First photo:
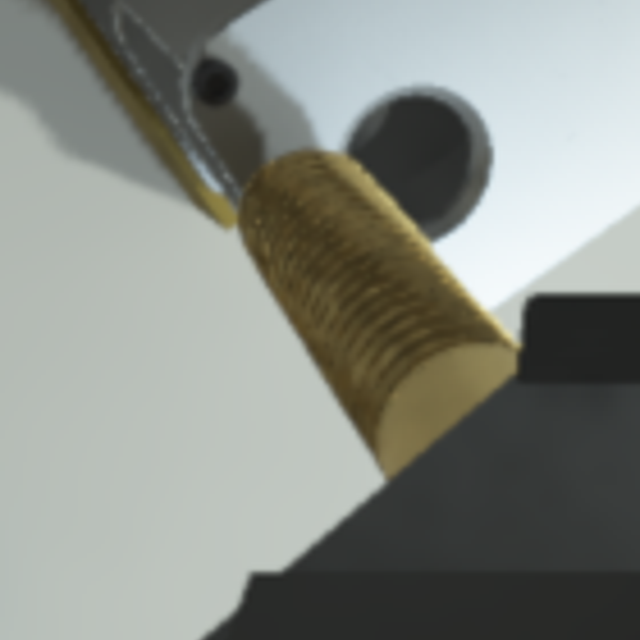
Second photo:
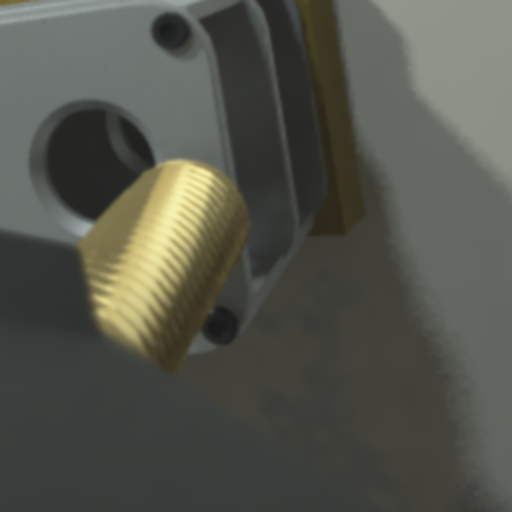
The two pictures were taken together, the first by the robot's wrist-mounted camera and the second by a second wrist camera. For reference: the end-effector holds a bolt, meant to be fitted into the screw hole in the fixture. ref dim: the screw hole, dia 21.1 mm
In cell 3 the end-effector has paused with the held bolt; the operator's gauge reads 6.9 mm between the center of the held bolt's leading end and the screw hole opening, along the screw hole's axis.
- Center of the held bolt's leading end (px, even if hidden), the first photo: (306, 214)
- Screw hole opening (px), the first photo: (415, 168)
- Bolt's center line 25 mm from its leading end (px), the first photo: (359, 284)
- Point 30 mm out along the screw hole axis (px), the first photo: (502, 242)
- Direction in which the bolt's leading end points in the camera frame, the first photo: [-0.42, -0.44, 0.79]
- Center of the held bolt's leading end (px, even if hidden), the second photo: (188, 216)
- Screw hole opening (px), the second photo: (94, 170)
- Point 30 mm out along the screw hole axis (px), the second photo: (25, 215)
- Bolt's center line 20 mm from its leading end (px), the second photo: (158, 257)
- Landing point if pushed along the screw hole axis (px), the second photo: (199, 205)
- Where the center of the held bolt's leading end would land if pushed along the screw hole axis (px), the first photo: (290, 197)

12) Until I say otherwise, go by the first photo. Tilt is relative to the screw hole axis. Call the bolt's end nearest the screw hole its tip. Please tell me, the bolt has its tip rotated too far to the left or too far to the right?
Too far to the right.

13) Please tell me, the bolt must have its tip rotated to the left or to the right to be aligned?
To the left.

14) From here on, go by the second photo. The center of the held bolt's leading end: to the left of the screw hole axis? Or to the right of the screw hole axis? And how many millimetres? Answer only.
18.6 mm right

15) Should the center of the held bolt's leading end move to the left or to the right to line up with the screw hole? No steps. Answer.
Left
